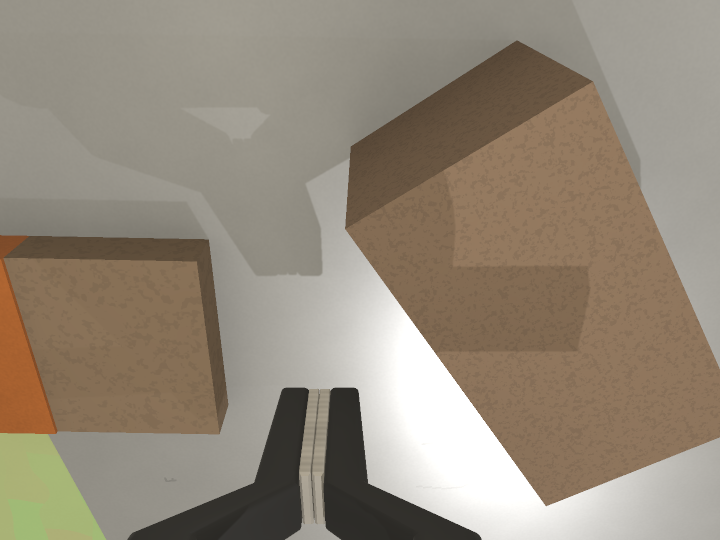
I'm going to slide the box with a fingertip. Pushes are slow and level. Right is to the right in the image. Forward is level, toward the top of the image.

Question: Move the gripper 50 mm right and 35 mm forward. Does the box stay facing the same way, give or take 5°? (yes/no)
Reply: yes

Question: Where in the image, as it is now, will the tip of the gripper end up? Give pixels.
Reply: (567, 279)

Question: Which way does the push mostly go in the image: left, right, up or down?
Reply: right

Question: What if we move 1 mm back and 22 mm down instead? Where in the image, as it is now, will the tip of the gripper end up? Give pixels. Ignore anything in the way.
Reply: (326, 357)

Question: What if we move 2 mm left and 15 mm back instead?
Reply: (314, 459)

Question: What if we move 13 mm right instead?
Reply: (376, 411)

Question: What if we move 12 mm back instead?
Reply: (322, 449)
